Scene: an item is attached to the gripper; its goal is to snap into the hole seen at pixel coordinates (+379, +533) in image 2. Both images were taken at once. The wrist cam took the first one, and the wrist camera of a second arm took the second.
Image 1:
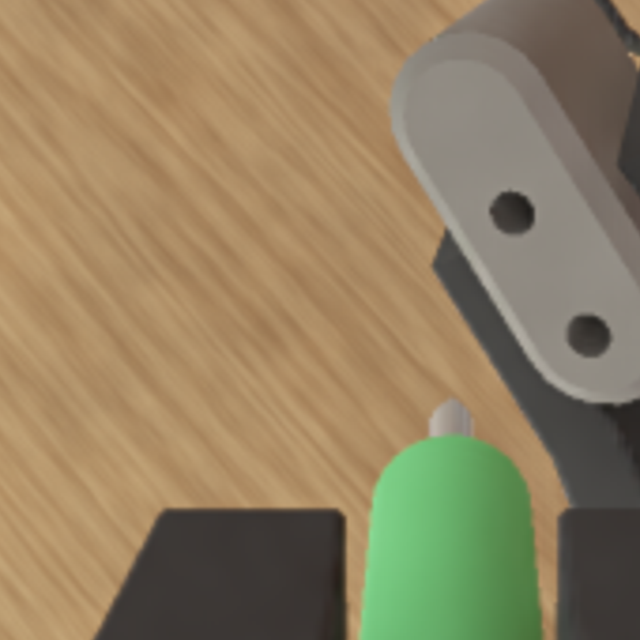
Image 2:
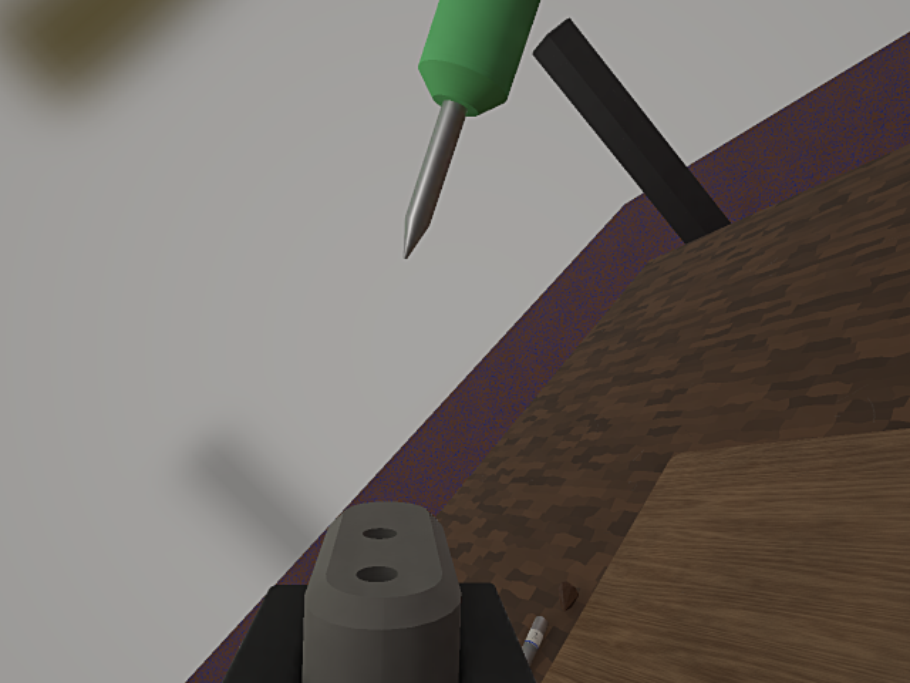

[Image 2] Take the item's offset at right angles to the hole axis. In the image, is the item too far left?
No
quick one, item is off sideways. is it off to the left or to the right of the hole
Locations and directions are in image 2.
to the right
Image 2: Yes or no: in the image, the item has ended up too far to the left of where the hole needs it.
No
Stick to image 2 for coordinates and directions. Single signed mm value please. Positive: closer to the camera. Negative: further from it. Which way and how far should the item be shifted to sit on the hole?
-4.5
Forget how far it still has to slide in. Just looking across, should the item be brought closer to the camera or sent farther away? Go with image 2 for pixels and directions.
farther away
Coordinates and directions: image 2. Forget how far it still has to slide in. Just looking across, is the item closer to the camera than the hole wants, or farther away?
closer
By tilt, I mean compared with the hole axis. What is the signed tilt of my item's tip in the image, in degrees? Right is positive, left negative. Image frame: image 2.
-16°
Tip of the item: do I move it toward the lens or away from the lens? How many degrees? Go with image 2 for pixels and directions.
Toward the lens, 7°
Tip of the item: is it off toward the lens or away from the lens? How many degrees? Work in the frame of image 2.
Away from the lens, 7°
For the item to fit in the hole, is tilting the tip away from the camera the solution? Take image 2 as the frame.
No
